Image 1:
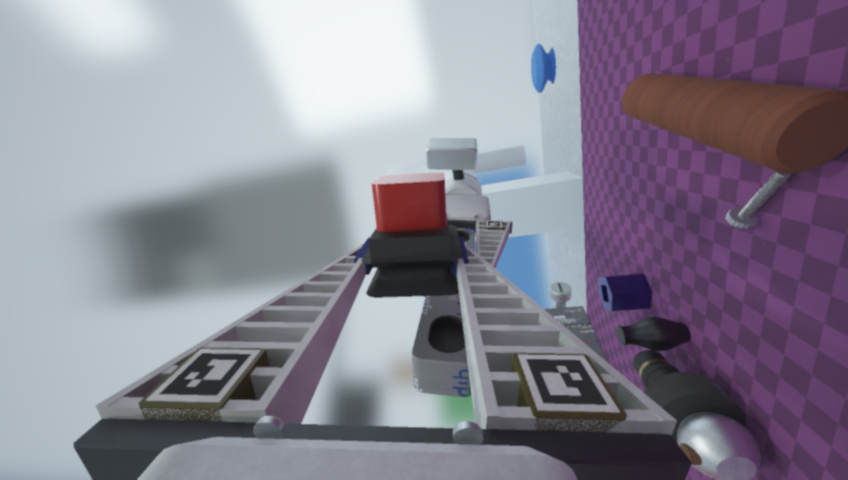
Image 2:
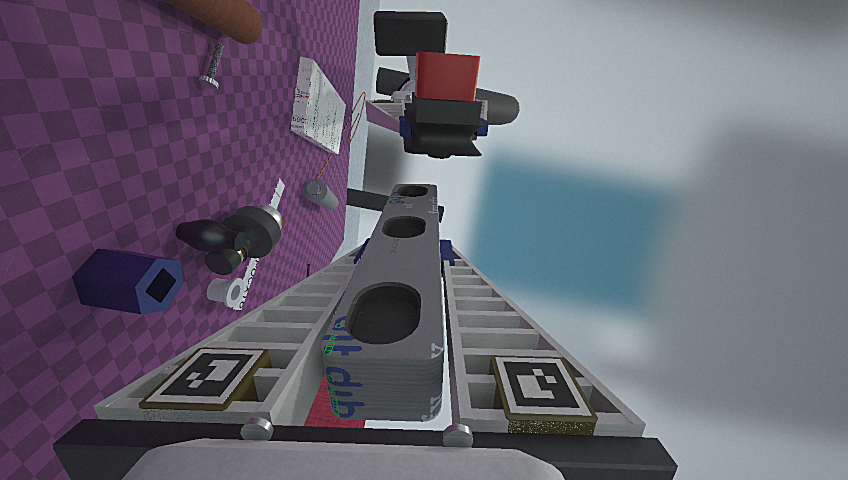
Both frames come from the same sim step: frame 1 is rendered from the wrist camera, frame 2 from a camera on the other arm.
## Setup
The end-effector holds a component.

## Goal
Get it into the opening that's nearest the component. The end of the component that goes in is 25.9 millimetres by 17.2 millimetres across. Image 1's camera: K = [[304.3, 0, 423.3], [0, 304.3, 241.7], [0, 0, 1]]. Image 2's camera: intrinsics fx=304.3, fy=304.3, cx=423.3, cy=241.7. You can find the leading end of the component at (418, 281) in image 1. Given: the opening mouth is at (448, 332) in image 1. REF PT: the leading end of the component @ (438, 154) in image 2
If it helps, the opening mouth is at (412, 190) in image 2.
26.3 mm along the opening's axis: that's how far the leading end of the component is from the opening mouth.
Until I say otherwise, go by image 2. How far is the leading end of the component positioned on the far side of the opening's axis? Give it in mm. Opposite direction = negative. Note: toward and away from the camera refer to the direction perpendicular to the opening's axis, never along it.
-8
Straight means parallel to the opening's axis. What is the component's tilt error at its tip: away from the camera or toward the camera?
The tip is off by 5° away from the camera.
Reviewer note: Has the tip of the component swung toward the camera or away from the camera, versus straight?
The tip has swung 5° away from the camera.
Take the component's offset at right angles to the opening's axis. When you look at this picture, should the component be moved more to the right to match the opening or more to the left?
left
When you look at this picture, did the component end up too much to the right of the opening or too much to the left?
right
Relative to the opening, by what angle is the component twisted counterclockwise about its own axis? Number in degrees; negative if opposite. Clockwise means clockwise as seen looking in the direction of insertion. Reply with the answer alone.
6
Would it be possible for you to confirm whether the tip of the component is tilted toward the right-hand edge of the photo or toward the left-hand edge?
It is tilted toward the left-hand edge.
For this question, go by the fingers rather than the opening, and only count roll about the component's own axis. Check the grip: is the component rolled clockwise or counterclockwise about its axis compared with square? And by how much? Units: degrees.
0°
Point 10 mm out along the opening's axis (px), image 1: (448, 317)
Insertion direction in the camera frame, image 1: [0.02, 0.91, 0.41]
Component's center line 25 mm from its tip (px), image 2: (441, 112)
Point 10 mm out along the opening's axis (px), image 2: (412, 176)
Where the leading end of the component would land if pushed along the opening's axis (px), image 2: (437, 194)
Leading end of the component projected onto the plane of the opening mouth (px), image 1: (419, 321)
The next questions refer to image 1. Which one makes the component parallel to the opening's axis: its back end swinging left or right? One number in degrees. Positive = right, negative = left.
2
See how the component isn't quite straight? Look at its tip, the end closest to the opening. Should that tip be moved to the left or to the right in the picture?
Left
